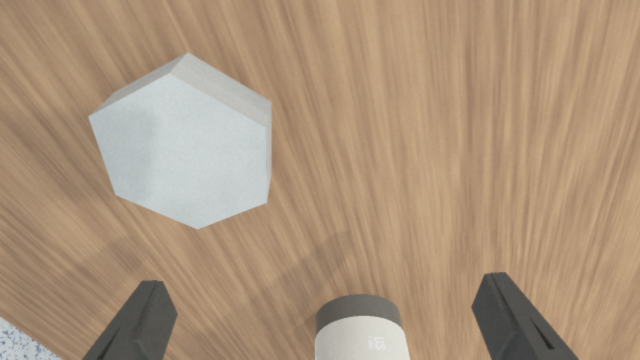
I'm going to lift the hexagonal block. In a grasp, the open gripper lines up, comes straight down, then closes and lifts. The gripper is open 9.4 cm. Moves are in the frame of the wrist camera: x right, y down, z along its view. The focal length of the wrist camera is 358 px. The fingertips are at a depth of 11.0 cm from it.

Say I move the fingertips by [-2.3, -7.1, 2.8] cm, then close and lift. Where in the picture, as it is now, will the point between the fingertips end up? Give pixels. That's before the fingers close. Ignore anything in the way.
[264, 87]

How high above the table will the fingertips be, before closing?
0.0 cm

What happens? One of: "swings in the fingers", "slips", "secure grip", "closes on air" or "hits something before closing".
hits something before closing

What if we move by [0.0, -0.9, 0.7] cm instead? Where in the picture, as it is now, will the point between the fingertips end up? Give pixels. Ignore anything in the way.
[323, 259]

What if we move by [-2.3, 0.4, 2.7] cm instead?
[264, 281]

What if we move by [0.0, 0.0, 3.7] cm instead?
[322, 265]

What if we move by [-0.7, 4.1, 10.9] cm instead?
[311, 303]

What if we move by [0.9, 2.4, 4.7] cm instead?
[344, 315]

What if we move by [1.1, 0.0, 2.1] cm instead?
[354, 275]
